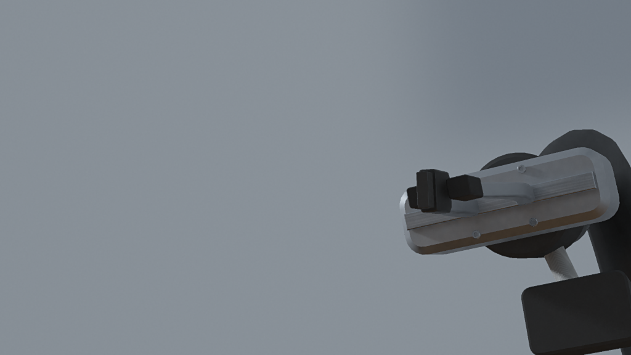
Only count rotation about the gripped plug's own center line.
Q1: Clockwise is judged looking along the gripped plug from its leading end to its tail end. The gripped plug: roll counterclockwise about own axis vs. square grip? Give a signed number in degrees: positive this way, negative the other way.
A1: -8.9
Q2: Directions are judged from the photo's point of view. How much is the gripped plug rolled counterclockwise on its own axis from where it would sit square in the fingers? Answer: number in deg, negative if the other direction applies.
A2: -8.9
